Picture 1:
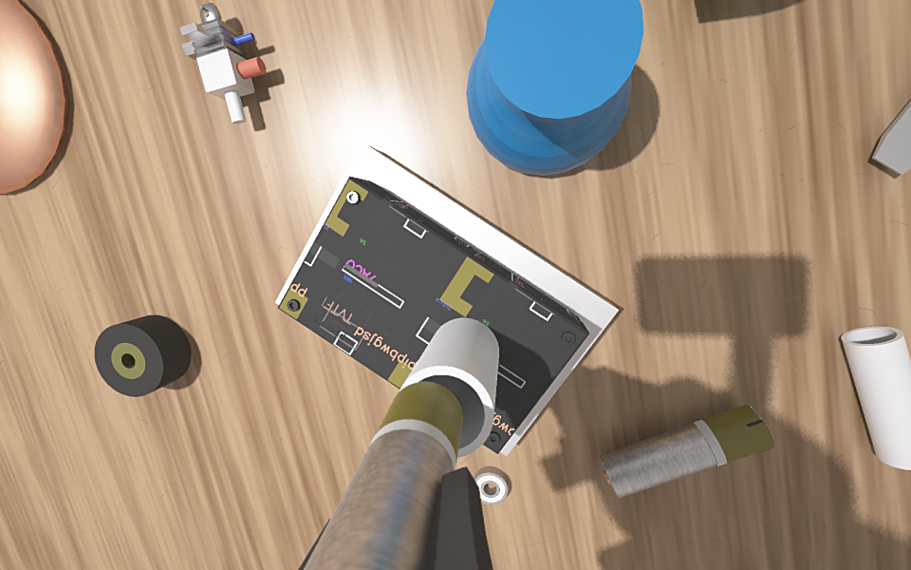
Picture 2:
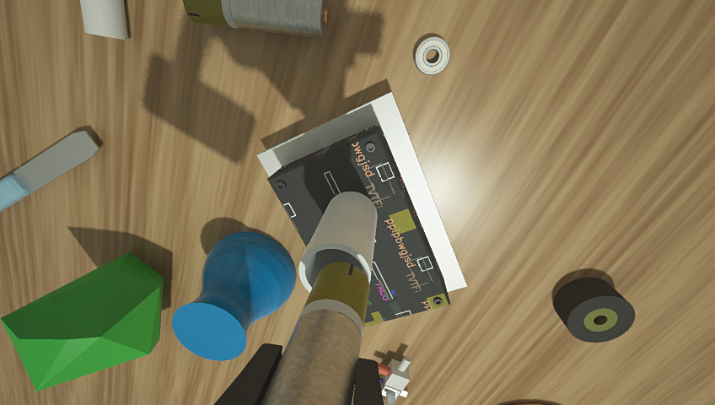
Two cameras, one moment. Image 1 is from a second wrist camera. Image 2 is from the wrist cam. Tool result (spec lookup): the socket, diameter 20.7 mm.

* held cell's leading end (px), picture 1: [426, 415]
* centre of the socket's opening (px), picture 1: [443, 413]
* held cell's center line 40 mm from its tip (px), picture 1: [384, 542]
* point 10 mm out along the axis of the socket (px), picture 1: [436, 434]
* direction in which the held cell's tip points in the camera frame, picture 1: [0.09, -0.18, 0.98]
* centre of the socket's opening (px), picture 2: [334, 274]
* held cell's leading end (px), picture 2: [343, 284]
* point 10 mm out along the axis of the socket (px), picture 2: [328, 294]
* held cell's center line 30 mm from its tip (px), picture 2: [321, 359]
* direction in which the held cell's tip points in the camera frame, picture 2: [0.14, -0.36, 0.92]
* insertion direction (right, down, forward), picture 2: [0.11, -0.39, 0.92]
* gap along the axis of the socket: 2 mm
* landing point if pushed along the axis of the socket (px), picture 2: [344, 280]
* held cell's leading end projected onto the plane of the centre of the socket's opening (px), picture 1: [428, 411]

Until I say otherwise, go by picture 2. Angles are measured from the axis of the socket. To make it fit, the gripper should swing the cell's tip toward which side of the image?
Left

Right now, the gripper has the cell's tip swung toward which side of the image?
Right

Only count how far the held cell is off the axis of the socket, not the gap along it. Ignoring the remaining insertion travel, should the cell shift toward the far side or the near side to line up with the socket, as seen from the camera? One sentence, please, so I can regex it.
It should shift toward the near side.

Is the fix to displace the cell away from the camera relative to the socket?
No
